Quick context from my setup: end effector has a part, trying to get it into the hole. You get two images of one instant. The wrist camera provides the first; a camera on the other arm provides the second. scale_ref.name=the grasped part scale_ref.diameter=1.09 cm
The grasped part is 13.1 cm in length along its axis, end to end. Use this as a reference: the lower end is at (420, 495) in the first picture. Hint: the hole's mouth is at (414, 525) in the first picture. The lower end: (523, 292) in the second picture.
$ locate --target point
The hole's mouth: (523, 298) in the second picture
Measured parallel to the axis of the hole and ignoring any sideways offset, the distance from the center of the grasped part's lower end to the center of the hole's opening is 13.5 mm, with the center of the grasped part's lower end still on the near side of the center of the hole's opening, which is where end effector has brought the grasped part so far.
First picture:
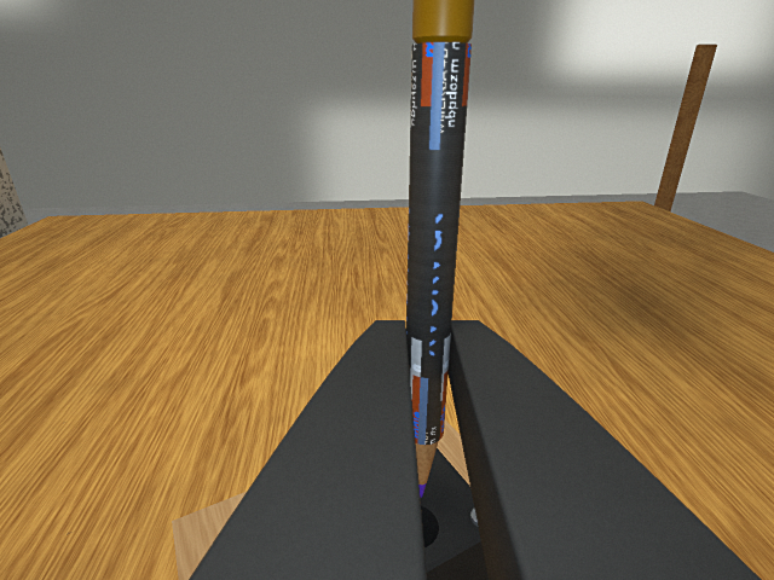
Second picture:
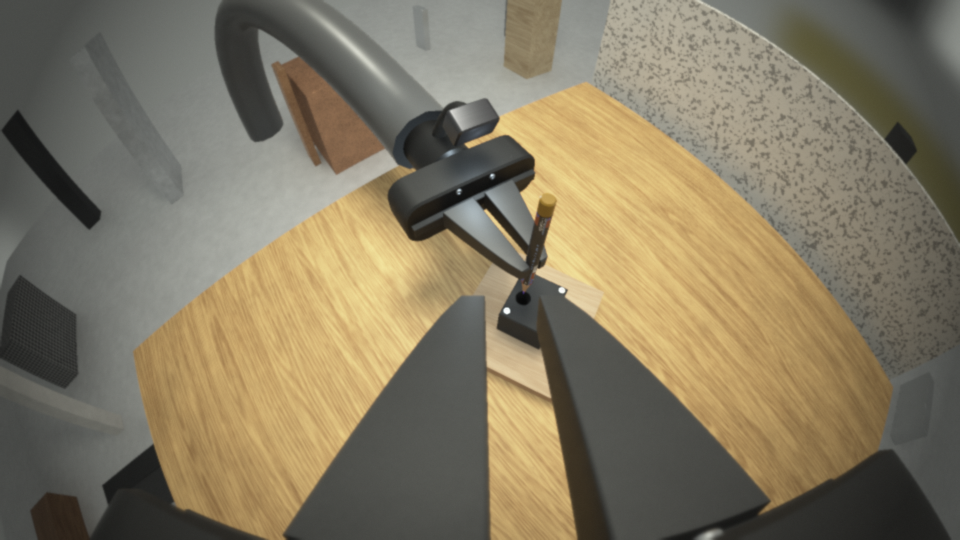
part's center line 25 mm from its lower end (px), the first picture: (423, 431)
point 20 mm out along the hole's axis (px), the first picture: (415, 479)
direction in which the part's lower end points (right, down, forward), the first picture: [0.00, 0.90, 0.43]
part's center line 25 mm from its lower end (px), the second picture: (527, 280)
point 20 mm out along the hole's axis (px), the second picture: (525, 288)
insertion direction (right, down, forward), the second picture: [-0.01, 0.49, 0.87]
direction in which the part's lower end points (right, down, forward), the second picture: [-0.01, 0.49, 0.87]
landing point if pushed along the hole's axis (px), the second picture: (521, 299)
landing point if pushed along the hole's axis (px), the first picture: (419, 526)
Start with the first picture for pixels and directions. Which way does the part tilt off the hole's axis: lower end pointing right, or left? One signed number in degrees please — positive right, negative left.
0
